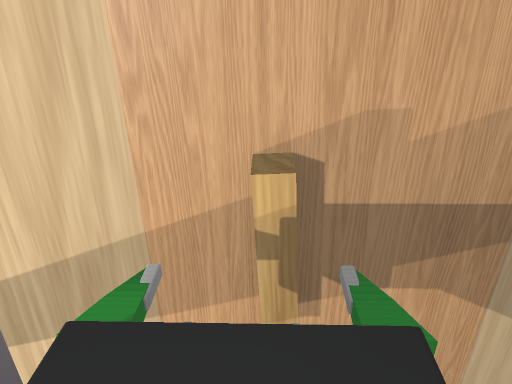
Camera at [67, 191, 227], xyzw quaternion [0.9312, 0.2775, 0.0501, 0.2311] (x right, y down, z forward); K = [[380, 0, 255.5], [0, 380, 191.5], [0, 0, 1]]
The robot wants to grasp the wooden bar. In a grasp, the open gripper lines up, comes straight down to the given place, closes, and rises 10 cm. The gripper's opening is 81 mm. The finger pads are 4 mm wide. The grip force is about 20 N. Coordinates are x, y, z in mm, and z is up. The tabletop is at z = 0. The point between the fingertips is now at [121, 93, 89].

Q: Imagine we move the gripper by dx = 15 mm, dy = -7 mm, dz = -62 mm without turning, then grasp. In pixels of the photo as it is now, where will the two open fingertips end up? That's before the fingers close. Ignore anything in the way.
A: [204, 223] and [335, 224]

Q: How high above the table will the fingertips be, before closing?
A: 28 mm

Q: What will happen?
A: It's held firmly, and lifts cleanly.

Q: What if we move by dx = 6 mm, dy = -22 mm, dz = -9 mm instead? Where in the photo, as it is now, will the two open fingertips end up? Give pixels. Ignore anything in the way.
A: [157, 290] and [318, 292]

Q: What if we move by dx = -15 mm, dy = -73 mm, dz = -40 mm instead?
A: [105, 294] and [235, 296]

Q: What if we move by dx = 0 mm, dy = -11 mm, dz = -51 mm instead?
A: [175, 226] and [313, 227]

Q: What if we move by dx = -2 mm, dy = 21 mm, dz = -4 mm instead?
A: [181, 231] and [365, 232]

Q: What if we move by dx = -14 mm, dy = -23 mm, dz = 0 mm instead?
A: [114, 287] and [285, 289]

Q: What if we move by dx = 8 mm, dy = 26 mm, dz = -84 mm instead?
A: [225, 163] and [355, 163]

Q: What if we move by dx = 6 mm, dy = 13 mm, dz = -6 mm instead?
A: [189, 248] and [366, 249]

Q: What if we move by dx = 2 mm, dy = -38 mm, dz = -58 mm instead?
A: [161, 252] and [289, 253]
